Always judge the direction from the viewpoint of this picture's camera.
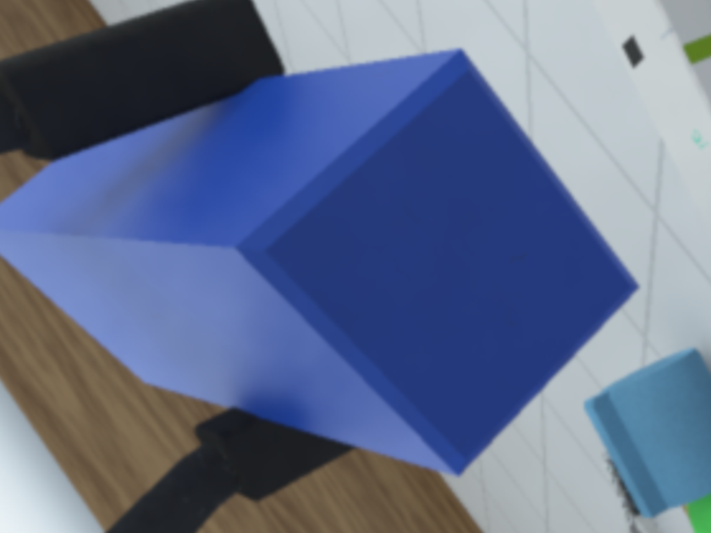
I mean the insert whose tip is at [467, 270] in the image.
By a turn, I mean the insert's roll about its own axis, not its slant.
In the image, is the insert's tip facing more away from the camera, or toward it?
Toward
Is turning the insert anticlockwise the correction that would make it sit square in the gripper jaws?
No
